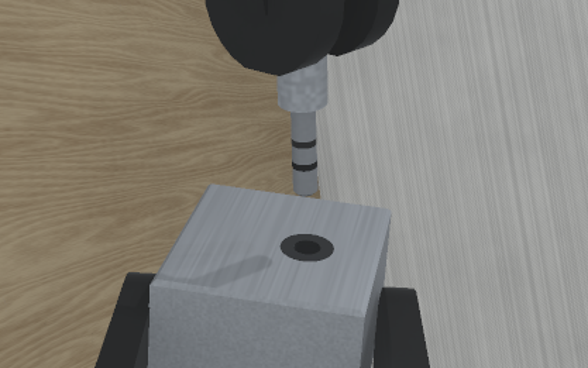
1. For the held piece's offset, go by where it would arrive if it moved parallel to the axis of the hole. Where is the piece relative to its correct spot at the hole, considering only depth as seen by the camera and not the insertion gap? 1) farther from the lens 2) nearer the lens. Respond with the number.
1
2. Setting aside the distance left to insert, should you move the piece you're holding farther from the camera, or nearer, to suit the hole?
Nearer
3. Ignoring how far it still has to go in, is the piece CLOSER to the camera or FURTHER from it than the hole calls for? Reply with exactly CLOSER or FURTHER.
FURTHER
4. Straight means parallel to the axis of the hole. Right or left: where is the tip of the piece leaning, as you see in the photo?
right
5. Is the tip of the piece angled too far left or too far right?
Too far right
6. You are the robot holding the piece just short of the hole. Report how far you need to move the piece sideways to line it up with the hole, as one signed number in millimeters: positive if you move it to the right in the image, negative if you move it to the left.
+0.8 mm
